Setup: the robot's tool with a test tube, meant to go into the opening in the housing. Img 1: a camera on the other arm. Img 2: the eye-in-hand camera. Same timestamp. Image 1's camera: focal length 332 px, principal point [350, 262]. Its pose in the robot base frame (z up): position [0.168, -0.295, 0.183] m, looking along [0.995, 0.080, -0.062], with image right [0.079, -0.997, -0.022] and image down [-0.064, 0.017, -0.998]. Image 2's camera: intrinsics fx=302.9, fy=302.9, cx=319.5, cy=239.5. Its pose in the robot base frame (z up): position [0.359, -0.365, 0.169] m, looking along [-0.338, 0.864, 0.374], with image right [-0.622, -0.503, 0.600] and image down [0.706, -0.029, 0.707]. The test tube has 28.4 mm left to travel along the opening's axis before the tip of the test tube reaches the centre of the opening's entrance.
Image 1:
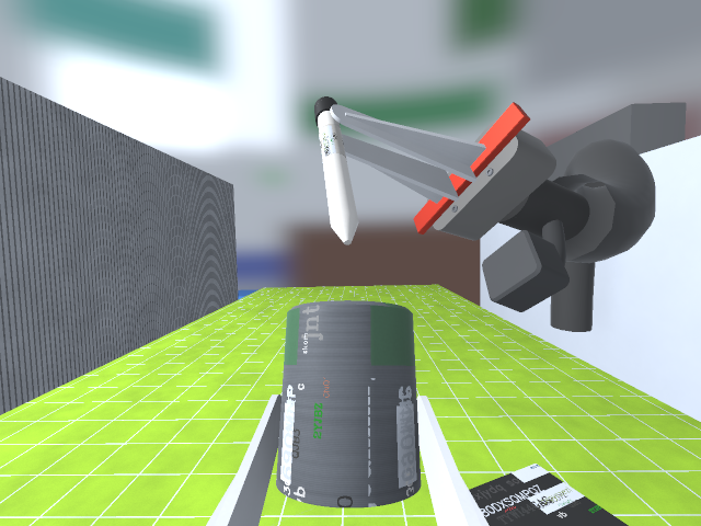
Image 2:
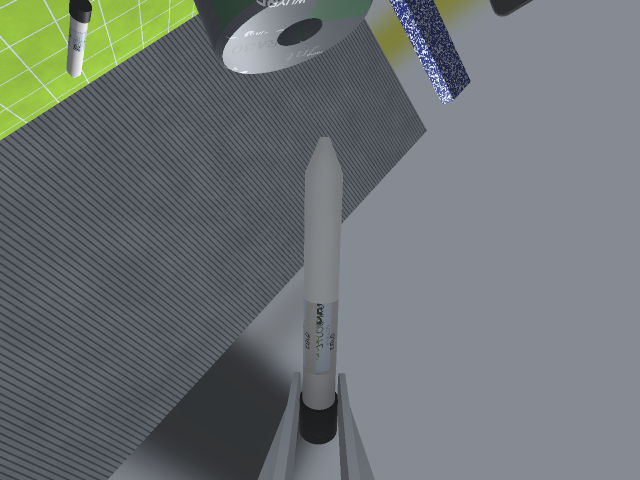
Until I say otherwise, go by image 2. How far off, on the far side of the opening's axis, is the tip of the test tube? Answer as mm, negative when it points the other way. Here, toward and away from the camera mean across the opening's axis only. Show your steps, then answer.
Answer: Image 2: leading end at [324, 137], opening at [299, 32]
Image 1: leading end at [347, 242], opening at [356, 311]
Let g be the gap along the axis, d the offset away from image 2's camera, and s the offset to the right in image 2
s ≈ -2.8 mm
In image 2 it looks 27.5 mm out along the axis: 0.94 g + 0.35 d = 27.5
In image 1 it looks -3.7 mm across the axis (right is positive): -0.85 d + 0.53 s = -3.7
Solving: g = 28.3 mm, d = 2.6 mm
Answer: 2.6

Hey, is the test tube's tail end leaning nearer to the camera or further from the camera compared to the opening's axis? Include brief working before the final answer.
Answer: If it were straight, the test tube would be seen about 86° from end-on
It's seen about 83° from end-on
Its tail end leans 86 - 83 = 3° nearer to the camera, so its leading end points further from the camera
Answer: nearer

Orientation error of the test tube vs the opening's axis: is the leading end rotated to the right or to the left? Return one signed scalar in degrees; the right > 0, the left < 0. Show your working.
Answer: Leading end at [324, 137]
50 mm back along its center line: [321, 289]
If it were straight, that would be at [372, 279]
The difference has a component of 51.1 px to the left
At about 2.87 px/mm, that's 51.1 / 2.87 = 17.8 mm
Its tail end leans asin(17.8 / 50) = 21° that way, so its leading end points to the right
Answer: 21
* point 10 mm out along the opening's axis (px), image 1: [356, 285]
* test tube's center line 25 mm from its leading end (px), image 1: [341, 200]
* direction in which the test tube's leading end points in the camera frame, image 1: [0.13, 0.79, -0.60]
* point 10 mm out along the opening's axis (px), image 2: [312, 70]
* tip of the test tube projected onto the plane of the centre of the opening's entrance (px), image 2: [292, 40]
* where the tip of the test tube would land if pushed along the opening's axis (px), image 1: [346, 311]

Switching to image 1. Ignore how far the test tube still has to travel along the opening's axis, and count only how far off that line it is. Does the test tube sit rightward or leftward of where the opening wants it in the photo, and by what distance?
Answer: Leftward, 3.7 mm

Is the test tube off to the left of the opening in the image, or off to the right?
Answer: It's off to the left.
